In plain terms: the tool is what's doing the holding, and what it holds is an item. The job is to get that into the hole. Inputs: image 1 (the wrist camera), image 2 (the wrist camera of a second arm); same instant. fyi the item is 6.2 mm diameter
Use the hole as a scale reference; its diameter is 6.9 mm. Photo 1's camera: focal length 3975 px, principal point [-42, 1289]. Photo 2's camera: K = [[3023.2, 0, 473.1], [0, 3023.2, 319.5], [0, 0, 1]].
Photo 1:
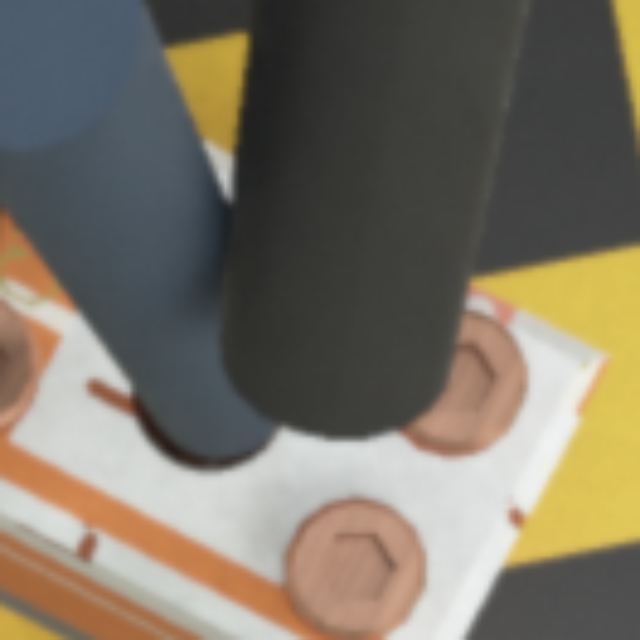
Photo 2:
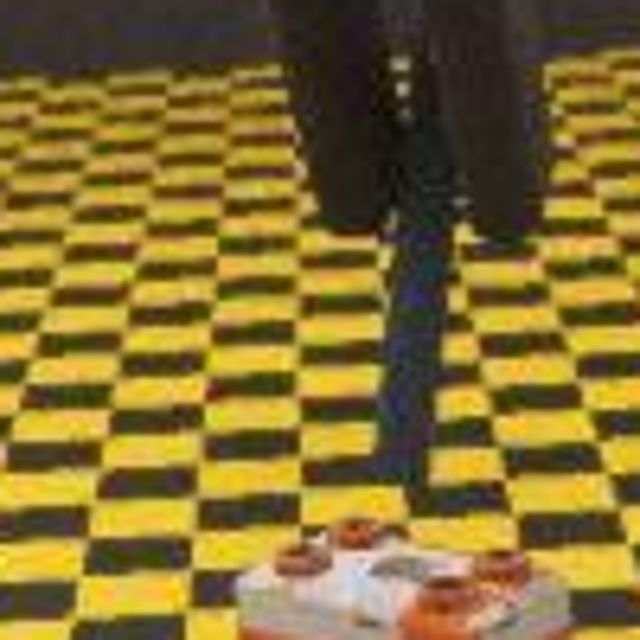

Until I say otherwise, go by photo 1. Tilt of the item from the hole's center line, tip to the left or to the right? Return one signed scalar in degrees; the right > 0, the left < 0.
8
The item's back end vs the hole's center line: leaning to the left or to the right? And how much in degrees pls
Left, 8 degrees
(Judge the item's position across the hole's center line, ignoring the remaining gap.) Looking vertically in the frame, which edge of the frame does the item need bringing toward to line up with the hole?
The top edge
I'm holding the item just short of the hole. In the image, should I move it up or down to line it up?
up
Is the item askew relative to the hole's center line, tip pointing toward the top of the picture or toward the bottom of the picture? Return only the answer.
Up
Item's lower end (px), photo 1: [221, 380]
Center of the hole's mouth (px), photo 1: [210, 393]
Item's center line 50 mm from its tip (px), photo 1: [69, 110]
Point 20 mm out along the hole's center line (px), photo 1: [235, 285]
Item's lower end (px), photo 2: [400, 477]
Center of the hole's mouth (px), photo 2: [402, 568]
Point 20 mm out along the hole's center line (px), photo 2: [393, 384]
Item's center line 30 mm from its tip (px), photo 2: [428, 194]
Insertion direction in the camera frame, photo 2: [0.04, 0.96, 0.28]
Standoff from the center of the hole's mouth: 9.5 mm
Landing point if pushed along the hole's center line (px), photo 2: [404, 563]
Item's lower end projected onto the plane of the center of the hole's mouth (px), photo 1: [210, 427]
